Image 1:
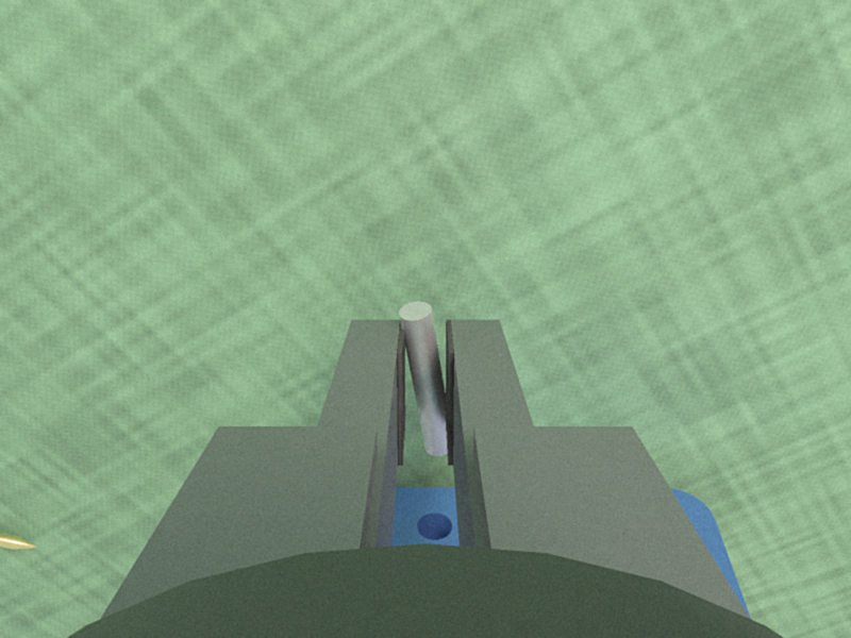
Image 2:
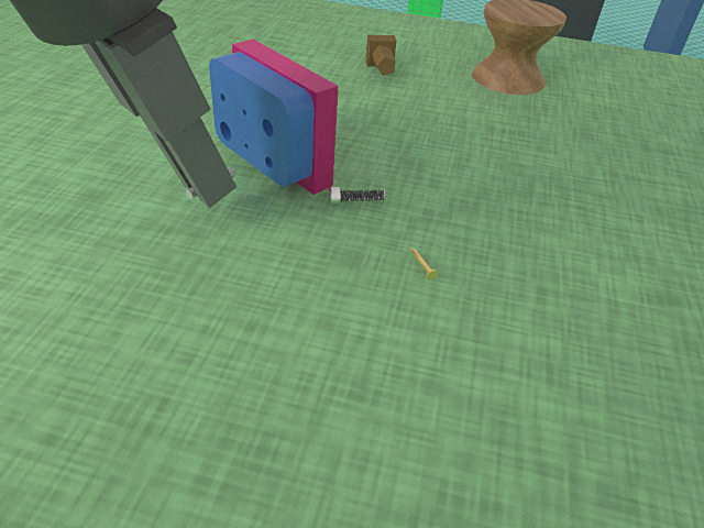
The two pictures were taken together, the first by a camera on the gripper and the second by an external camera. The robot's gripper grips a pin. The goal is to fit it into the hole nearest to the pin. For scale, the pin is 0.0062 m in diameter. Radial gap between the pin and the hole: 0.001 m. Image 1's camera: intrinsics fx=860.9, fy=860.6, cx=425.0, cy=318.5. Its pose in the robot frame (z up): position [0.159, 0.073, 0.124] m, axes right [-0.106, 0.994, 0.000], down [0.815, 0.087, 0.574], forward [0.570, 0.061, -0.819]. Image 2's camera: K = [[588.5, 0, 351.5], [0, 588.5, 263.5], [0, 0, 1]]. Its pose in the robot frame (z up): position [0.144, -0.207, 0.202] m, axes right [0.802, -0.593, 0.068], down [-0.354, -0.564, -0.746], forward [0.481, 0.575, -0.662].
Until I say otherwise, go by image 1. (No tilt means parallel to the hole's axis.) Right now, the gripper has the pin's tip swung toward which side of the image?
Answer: Right
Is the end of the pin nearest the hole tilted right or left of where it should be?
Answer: right
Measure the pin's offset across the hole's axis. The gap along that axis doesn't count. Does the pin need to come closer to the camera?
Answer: No.
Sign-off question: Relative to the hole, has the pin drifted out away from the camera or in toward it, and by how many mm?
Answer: In toward the camera, 3 mm
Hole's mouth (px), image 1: (434, 526)
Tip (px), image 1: (439, 445)
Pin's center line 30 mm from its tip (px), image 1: (419, 331)
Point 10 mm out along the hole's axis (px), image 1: (434, 496)
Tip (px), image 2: (232, 172)
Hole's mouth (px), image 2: (268, 162)
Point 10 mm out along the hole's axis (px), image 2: (256, 167)
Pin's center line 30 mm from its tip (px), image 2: (195, 191)
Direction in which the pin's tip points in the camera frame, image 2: [0.63, -0.48, 0.60]
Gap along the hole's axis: 28 mm
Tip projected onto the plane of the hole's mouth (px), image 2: (268, 158)
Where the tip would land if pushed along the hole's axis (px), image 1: (438, 535)
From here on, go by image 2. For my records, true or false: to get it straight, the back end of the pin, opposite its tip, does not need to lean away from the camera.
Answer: False
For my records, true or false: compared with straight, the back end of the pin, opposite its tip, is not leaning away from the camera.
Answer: True
